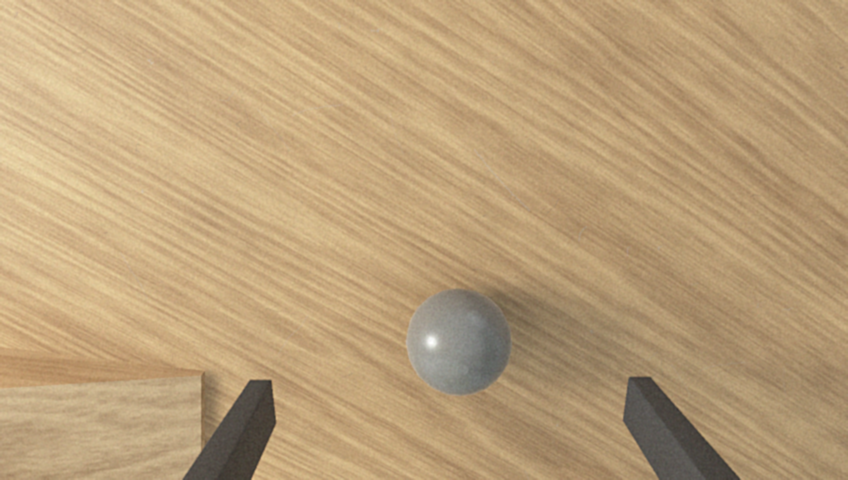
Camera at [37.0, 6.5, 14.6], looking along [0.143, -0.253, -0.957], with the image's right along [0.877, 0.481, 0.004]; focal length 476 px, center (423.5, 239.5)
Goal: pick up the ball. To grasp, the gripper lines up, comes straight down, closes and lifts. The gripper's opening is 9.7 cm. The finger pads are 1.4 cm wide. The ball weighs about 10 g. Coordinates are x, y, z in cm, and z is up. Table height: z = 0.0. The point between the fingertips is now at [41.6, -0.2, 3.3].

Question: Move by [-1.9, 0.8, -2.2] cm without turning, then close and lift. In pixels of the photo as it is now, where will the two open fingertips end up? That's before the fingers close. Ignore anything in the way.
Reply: [247, 314] and [560, 312]

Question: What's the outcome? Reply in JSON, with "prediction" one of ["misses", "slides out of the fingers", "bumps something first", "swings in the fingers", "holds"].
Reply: {"prediction": "holds"}

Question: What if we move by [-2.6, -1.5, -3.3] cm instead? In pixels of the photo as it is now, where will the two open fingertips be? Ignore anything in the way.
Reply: [214, 344] and [498, 342]

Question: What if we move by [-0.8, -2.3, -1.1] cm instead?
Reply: [230, 426] and [546, 423]

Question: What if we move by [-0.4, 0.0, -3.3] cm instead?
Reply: [292, 338] and [577, 336]

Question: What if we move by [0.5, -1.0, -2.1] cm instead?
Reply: [296, 392] and [594, 390]

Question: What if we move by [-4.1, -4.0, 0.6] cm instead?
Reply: [71, 466] and [427, 463]
